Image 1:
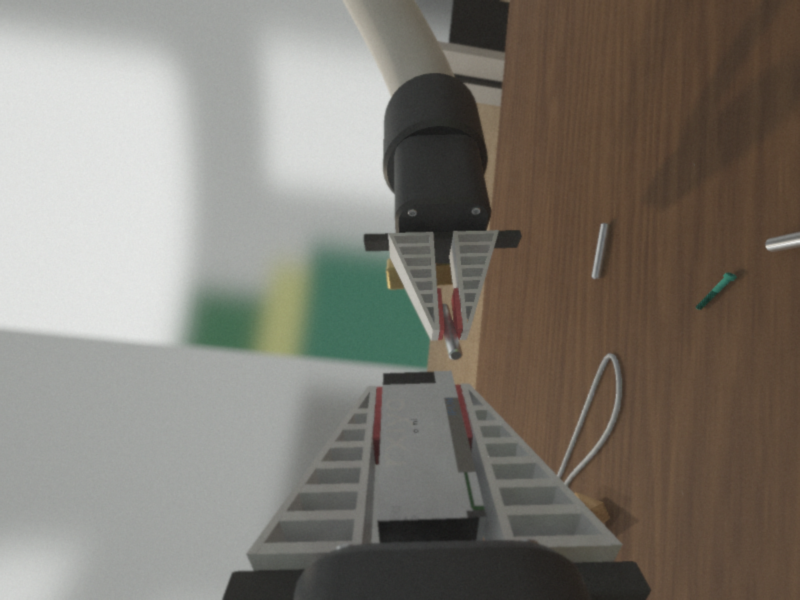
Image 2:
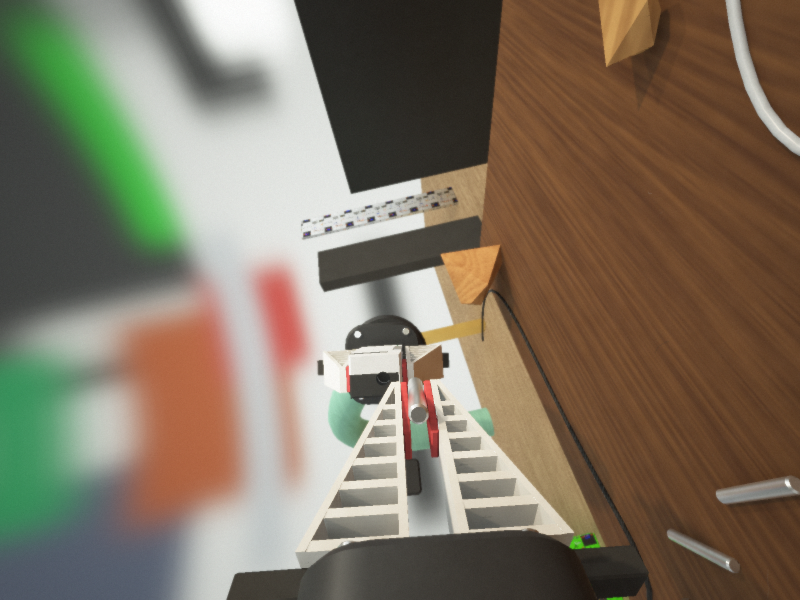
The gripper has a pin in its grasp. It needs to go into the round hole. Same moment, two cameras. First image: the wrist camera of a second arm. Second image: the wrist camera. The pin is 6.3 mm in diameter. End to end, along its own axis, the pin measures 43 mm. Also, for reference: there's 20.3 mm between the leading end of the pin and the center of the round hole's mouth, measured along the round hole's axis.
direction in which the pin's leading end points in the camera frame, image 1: [0.02, 0.49, -0.87]

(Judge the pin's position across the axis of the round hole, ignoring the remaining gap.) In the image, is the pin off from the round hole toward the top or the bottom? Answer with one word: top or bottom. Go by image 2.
top
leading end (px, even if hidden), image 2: [414, 384]
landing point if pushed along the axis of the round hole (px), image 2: [413, 376]
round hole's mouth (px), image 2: [383, 378]
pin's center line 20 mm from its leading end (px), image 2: [416, 395]
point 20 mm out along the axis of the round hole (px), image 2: [379, 386]
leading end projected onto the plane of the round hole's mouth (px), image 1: [464, 386]
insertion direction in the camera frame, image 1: [0.02, 0.46, -0.89]
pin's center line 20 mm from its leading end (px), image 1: [449, 330]
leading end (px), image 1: [455, 355]
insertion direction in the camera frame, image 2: [0.02, 0.07, 1.00]
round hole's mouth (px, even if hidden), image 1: [426, 387]

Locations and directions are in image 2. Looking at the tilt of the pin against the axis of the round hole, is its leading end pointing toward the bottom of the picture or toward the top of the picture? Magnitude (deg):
2 degrees up

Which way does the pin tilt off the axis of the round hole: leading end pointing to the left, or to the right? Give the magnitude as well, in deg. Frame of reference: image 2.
0 degrees
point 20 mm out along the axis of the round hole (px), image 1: [422, 357]
